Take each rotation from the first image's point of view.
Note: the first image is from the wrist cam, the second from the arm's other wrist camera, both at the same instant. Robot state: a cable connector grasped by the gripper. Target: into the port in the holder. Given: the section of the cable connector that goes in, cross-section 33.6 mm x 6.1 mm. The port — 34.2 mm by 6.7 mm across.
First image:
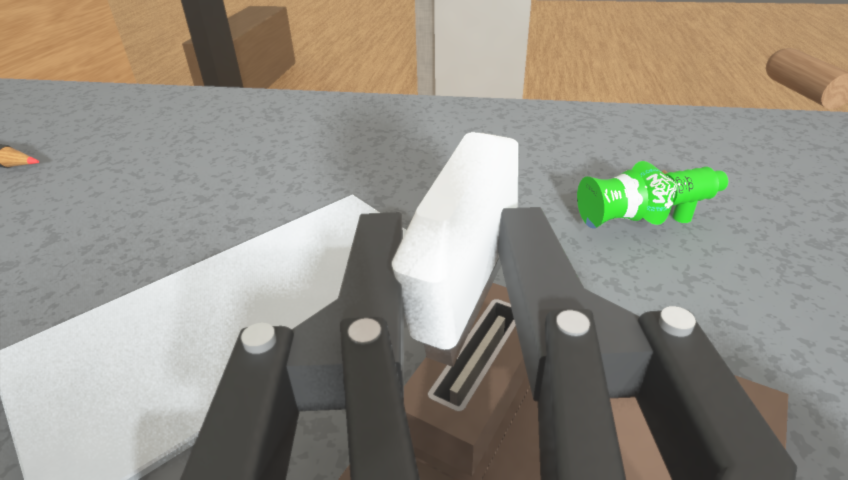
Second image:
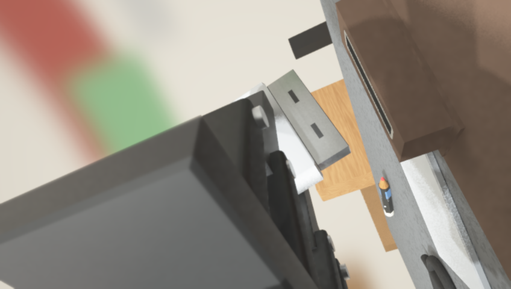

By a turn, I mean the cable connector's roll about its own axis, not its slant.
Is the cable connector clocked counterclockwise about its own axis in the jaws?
No
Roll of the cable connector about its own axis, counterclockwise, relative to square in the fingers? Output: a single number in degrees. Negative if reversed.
-27.6
